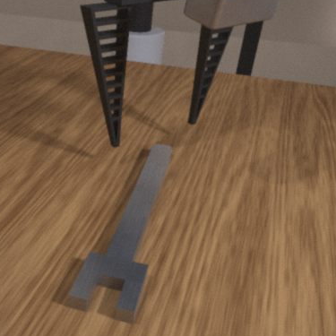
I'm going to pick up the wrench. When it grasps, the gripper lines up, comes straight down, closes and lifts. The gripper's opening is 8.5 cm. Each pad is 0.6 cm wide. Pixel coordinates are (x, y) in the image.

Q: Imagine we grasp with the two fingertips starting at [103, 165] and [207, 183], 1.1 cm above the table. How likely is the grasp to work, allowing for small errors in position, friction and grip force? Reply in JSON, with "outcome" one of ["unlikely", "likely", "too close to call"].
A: {"outcome": "too close to call"}
